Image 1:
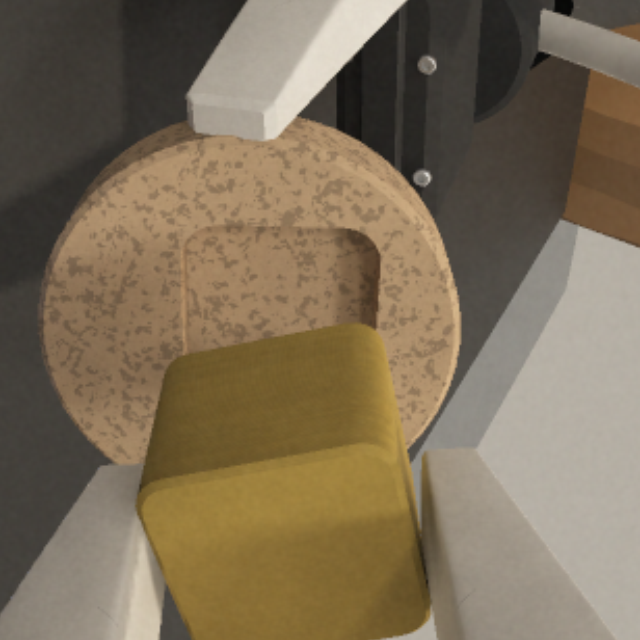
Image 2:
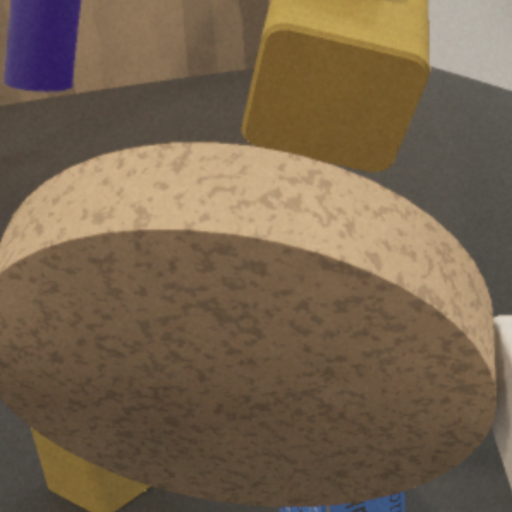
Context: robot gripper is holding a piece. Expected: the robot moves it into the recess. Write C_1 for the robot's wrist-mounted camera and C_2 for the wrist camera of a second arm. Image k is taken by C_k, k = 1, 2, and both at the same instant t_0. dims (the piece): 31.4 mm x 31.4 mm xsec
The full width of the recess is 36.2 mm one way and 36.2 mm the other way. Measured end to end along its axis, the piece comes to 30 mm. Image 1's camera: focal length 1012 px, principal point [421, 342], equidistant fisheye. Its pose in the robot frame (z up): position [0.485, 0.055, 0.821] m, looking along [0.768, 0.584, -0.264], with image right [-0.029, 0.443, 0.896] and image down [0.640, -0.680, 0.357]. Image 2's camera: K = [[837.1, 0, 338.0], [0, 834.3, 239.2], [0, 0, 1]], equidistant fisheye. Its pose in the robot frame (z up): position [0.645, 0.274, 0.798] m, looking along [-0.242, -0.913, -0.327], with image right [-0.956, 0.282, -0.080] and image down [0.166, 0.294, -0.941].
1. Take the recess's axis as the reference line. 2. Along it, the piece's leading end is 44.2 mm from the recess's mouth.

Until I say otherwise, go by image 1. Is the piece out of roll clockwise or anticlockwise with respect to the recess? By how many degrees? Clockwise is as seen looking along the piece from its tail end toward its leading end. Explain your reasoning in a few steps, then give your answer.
Across its leading end, its midline runs from [193, 446] to [392, 409]
Matched to the recess, that would run from [189, 426] to [394, 430]
So it's rolled about 14° anticlockwise
So: Anticlockwise, 14°
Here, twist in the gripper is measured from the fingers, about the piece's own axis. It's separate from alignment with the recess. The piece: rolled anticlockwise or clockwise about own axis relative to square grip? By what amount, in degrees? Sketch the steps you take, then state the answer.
Across its leading end, its midline runs from [193, 446] to [392, 409]
Square in the fingers, that would run from [190, 432] to [394, 423]
So it's rolled about 10° anticlockwise
So: Anticlockwise, 10°
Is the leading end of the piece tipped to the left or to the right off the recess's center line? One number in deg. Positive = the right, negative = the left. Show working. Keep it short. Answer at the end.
Leading end at [291, 428]
30 mm back along its center line: [289, 568]
If it were straight, that would be at [291, 568]
The difference has a component of 1.8 px to the left
At about 8.3 px/mm, that's 1.8 / 8.3 = 0.2 mm
Its tail end leans asin(0.2 / 30) = 0° that way
So: 0
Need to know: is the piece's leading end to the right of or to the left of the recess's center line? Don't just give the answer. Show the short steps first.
Leading end at [291, 428], recess at [279, 317]
Gap along the axis ≈ 44.2 mm
Pushed straight in, it lands at [294, 291]
Its miss has a component of 13.6 px to the right
Scale that way ≈ 5.44 px/mm
Offset = 13.6 / 5.44 = 2.5 mm
So: Right
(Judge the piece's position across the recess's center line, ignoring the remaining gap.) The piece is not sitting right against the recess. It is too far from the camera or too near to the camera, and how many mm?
Too near to the camera, by 5.4 mm.
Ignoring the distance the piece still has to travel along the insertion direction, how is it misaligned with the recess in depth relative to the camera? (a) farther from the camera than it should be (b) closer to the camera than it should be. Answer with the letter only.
b
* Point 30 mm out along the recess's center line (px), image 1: [275, 405]
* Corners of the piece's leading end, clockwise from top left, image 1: [164, 361], [373, 320], [410, 489], [221, 523]
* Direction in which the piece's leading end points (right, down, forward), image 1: [-0.09, -0.49, 0.87]
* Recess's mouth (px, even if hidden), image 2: [275, 299]
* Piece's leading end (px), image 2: [331, 105]
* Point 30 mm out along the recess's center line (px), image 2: [295, 166]
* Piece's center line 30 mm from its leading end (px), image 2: [342, 18]
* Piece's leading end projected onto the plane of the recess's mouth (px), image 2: [308, 291]
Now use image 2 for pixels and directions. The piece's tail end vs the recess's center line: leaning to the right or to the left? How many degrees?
0°
